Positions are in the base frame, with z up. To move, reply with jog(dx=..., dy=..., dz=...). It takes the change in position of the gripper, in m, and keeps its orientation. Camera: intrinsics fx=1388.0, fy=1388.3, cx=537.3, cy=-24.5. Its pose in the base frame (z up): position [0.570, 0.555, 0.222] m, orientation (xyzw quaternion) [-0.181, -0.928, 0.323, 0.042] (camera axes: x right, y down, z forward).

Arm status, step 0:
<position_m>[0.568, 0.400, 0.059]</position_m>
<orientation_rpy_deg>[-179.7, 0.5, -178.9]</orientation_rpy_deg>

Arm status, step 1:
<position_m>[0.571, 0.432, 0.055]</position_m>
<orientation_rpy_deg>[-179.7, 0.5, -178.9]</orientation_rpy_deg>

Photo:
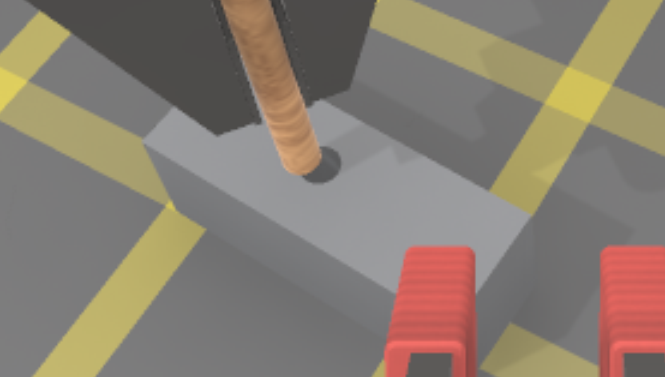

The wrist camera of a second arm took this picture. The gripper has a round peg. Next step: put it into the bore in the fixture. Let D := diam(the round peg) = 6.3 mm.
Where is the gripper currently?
[0.571, 0.432, 0.055]
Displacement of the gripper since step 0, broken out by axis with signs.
[0.003, 0.032, -0.004]
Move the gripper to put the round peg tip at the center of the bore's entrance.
jog(dx=-0.002, dy=-0.001, dz=-0.005)
